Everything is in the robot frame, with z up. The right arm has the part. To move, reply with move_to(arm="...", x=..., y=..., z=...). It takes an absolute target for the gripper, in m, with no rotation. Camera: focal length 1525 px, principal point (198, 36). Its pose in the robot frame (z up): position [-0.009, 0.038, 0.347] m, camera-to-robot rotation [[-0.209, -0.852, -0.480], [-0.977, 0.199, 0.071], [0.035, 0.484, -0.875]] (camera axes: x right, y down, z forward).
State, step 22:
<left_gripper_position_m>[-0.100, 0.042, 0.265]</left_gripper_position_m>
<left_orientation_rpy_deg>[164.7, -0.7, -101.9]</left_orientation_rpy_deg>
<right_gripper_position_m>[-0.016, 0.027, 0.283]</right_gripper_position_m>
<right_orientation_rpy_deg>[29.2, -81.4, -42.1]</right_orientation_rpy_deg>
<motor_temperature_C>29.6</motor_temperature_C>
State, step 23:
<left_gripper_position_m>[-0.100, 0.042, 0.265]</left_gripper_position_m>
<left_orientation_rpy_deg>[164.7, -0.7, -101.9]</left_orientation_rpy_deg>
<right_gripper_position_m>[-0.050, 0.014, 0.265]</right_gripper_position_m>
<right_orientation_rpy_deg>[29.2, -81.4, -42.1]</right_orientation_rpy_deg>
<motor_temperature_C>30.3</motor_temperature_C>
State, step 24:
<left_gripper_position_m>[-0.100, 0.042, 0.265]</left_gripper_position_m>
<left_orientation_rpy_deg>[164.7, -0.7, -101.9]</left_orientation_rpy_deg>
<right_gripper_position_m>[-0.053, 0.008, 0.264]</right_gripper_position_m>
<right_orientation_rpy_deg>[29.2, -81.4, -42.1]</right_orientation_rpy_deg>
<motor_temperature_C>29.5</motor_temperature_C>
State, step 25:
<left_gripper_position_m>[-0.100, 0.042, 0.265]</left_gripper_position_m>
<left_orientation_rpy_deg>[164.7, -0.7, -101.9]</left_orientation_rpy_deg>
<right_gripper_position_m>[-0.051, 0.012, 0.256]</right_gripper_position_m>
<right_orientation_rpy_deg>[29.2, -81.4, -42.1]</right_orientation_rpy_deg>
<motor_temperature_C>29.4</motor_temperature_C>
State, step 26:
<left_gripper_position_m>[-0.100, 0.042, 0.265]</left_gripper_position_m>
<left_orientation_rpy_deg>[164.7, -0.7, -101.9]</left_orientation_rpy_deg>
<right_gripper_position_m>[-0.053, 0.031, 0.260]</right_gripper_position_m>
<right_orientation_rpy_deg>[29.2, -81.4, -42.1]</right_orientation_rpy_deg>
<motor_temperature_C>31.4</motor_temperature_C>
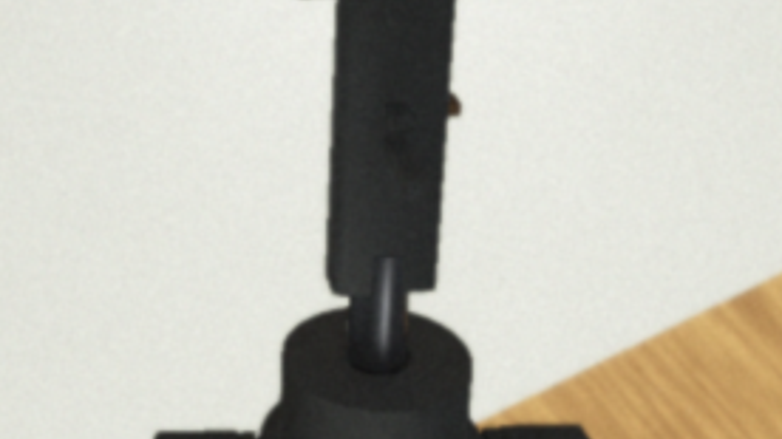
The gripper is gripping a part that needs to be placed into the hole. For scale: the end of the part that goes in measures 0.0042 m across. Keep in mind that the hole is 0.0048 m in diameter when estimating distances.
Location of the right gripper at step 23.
[-0.050, 0.014, 0.265]
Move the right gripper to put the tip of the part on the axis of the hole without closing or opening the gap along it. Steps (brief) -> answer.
Now at [-0.053, 0.031, 0.260]
Move by [0.000, 0.000, -0.002]
x: -0.053 + 0.000 = -0.053
y: 0.031 + 0.000 = 0.031
z: 0.260 - 0.002 = 0.258
So: move_to(arm="right", x=-0.053, y=0.031, z=0.258)
